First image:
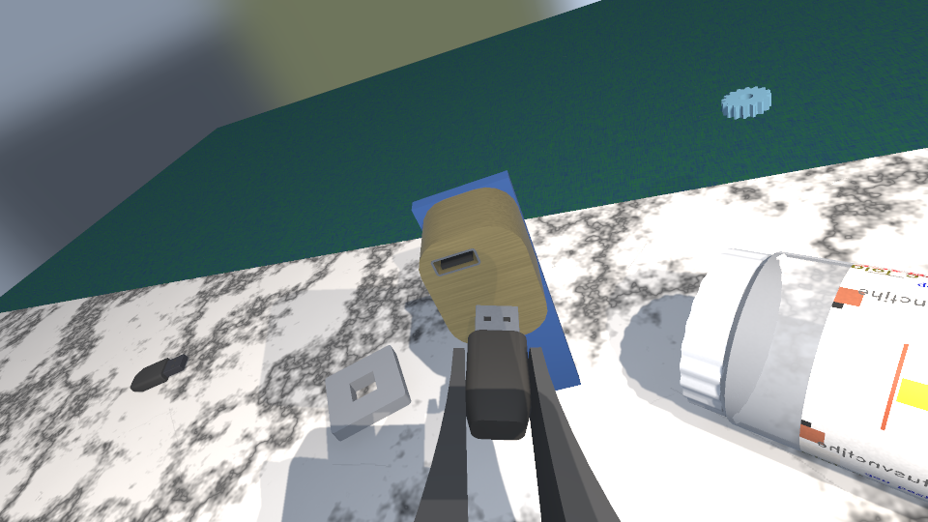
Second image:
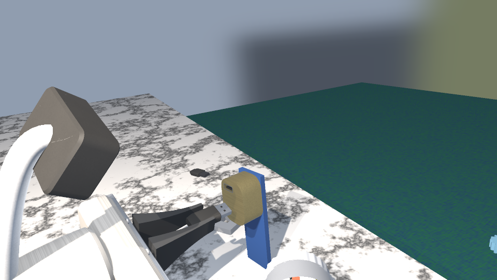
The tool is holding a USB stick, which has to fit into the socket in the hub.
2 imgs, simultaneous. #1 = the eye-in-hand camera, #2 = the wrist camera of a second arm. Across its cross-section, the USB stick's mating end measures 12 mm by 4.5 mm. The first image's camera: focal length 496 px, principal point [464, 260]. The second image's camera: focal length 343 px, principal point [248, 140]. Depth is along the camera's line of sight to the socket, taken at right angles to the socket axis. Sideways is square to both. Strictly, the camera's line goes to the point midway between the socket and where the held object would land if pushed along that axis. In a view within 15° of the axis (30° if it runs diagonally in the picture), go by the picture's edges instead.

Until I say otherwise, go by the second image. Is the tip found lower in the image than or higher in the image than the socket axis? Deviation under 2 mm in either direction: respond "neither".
Lower
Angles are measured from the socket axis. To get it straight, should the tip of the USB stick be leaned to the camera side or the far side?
Lean it 2° to the far side.
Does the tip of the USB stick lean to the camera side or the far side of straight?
It leans to the camera side, by 2°.
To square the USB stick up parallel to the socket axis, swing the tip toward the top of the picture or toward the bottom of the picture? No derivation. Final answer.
Up
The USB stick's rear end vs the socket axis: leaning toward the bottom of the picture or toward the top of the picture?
Up
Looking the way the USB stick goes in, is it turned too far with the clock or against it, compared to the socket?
With it
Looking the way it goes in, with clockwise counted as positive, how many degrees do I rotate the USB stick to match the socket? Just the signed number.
-20
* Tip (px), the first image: [496, 310]
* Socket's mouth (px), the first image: [455, 262]
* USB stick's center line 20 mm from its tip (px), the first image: [497, 364]
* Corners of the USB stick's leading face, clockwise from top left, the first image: [475, 304], [518, 305], [517, 317], [475, 316]
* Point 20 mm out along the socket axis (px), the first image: [455, 310]
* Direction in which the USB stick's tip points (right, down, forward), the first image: [0.04, -0.60, 0.80]
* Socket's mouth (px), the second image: [228, 188]
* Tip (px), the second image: [228, 208]
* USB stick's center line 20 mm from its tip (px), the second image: [209, 216]
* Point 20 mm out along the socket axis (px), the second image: [210, 195]
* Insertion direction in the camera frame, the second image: [0.76, -0.26, 0.59]
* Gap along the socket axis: 7 mm
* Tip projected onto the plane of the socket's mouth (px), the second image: [234, 205]
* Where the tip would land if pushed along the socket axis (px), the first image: [495, 294]
